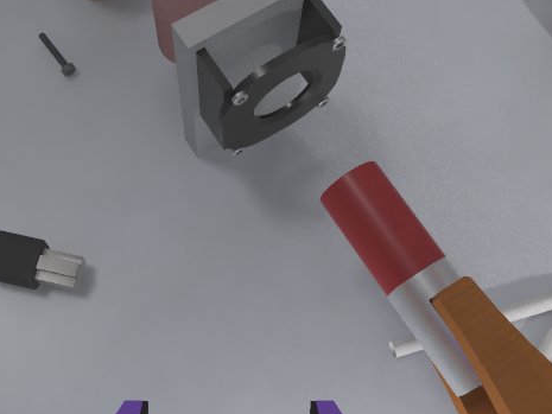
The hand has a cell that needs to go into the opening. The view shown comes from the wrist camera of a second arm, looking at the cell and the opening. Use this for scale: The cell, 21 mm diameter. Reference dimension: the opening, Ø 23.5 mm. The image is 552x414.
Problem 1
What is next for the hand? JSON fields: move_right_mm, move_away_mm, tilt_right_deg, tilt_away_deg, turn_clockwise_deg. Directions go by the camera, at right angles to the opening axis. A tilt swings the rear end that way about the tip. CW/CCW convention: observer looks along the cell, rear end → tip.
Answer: {"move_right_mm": 0.0, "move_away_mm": 0.8, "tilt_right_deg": 0, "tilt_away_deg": 0, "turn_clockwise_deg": 0}
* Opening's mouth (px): (286, 98)
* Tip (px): (347, 181)
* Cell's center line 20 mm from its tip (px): (385, 233)
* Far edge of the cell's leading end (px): (351, 186)
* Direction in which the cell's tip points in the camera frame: [-0.53, -0.80, 0.29]
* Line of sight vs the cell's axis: 77°
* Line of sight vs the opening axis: 69°
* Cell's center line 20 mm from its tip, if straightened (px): (385, 233)
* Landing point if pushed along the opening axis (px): (286, 97)
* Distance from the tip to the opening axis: 0.001 m
